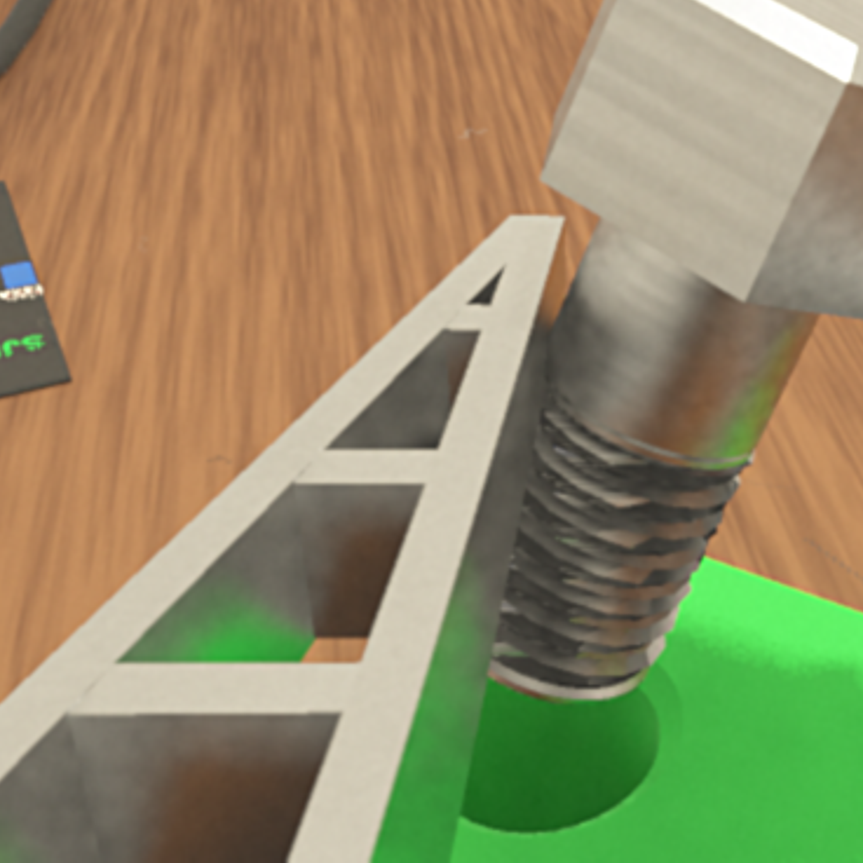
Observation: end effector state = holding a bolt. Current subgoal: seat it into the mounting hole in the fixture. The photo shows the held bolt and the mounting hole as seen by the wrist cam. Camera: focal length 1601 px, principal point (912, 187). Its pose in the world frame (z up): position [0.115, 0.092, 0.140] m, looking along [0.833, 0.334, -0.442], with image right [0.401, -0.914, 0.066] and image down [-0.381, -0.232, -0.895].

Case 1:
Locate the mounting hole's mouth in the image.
(543, 724)
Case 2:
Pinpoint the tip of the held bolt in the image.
(541, 634)
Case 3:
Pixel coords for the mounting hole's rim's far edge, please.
(540, 644)
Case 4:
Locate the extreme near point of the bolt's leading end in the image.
(549, 702)
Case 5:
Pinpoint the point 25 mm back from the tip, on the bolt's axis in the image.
(655, 386)
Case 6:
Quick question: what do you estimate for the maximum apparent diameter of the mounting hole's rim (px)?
238
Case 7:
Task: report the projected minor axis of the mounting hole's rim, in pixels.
168
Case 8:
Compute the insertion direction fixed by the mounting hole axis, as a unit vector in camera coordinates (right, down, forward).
[-0.07, 0.89, 0.44]
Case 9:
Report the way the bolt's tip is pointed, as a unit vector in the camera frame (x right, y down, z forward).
[-0.43, 0.88, 0.22]
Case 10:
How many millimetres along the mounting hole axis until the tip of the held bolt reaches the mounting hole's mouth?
10.3 mm
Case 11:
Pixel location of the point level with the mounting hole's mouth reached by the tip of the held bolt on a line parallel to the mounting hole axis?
(546, 724)
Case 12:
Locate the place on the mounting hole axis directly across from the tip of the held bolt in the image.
(539, 634)
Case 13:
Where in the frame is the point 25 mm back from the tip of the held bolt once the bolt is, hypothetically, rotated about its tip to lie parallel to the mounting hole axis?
(530, 389)
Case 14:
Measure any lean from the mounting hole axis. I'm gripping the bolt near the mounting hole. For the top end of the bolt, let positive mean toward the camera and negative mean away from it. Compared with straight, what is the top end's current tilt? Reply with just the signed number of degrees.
-6
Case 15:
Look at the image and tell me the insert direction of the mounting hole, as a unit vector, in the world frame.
[0.00, 0.00, -1.00]
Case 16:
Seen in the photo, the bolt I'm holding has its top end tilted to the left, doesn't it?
No
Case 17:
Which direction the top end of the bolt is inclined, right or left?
It is inclined to the right.
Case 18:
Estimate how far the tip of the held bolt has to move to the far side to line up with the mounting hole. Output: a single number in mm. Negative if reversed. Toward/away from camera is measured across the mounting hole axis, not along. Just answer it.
0.0
